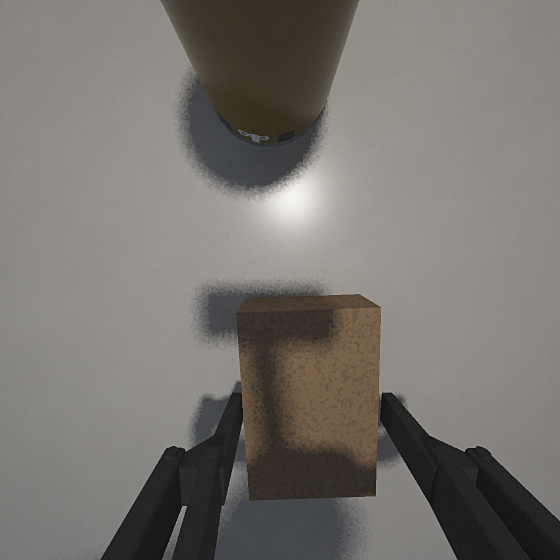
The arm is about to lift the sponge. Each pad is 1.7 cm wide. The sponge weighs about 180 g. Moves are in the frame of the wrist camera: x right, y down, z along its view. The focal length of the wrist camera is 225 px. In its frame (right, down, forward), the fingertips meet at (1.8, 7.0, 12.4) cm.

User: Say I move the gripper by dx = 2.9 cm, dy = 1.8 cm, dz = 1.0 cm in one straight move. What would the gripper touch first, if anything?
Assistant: The sponge

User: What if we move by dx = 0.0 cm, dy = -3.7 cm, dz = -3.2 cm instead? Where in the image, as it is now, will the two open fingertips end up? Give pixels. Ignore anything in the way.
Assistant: (230, 358) and (415, 358)

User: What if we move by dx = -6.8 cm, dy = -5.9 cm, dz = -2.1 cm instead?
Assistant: (87, 303) and (253, 303)

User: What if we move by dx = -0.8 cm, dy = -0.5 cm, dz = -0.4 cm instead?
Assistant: (227, 402) and (369, 402)

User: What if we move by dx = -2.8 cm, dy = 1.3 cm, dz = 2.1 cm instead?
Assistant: (205, 408) and (323, 408)
